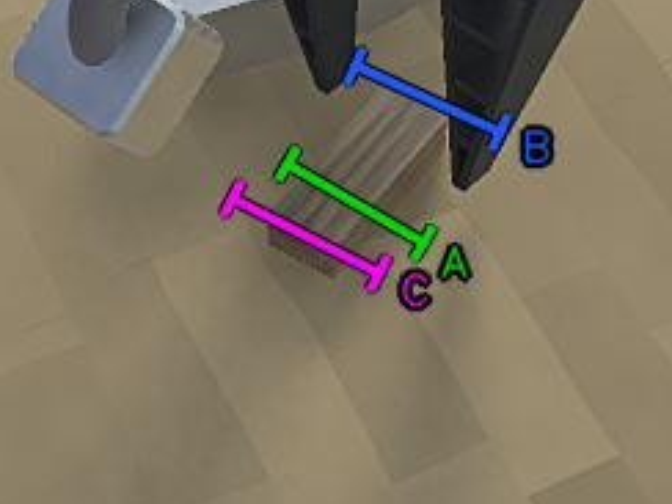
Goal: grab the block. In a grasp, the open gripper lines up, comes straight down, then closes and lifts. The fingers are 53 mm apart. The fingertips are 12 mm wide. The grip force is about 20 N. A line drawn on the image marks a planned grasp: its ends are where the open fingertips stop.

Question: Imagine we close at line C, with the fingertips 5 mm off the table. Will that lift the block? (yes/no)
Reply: yes
